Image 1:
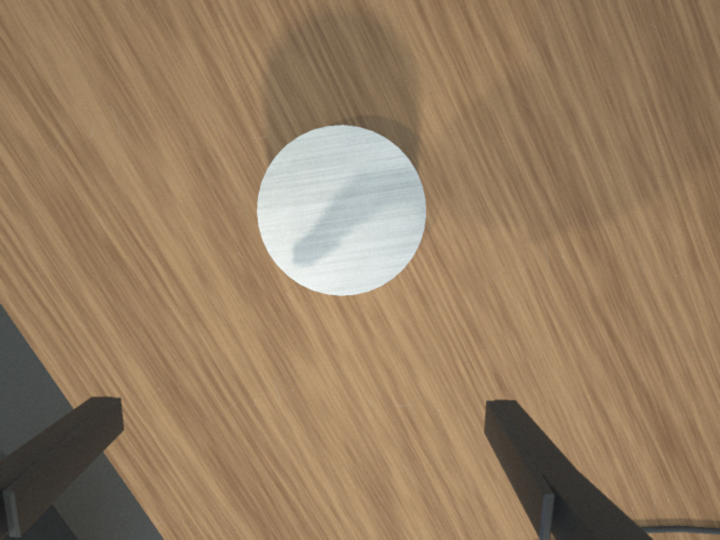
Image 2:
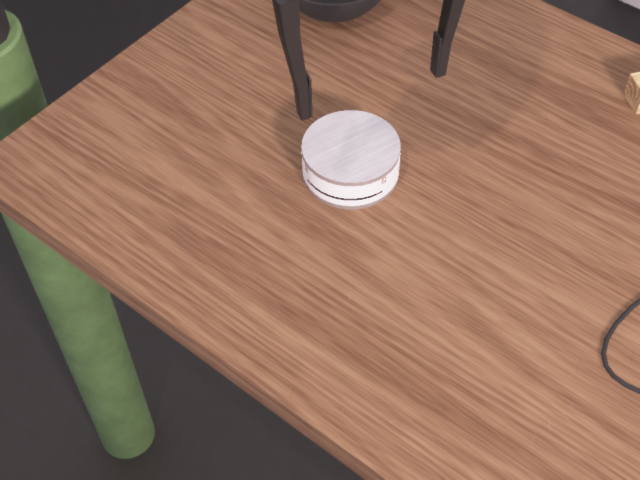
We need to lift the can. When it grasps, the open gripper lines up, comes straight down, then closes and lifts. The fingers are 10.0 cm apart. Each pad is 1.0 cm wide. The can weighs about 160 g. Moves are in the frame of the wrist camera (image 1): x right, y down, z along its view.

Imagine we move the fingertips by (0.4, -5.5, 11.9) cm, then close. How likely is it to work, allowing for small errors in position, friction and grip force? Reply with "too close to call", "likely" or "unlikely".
likely
